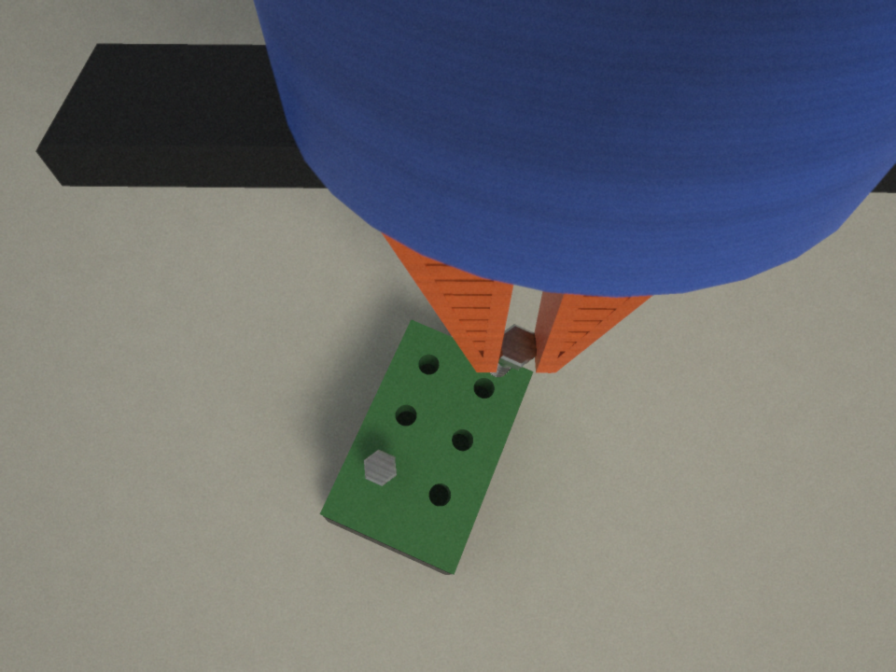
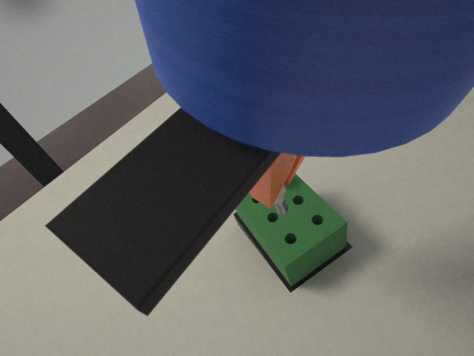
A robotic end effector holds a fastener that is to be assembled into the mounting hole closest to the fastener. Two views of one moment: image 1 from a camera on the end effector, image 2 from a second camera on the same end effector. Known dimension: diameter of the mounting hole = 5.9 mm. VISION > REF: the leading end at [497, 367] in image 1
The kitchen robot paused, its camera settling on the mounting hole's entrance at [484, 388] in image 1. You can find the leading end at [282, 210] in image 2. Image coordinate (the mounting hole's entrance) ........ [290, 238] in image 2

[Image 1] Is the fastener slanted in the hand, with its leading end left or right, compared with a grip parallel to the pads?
Left
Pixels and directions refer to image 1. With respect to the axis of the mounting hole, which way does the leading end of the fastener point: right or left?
Left
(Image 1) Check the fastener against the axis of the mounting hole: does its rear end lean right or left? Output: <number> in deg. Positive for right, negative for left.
3.4
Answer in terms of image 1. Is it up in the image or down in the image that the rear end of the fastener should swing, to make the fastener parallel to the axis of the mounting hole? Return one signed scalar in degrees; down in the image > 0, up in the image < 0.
0.0
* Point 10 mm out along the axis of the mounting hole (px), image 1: [488, 381]
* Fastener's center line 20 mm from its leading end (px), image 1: [517, 345]
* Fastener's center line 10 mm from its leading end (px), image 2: [278, 198]
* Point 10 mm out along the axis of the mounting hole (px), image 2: [288, 228]
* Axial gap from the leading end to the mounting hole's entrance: 26.7 mm
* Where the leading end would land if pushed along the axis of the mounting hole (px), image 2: [290, 238]
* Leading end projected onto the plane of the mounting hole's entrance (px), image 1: [484, 388]
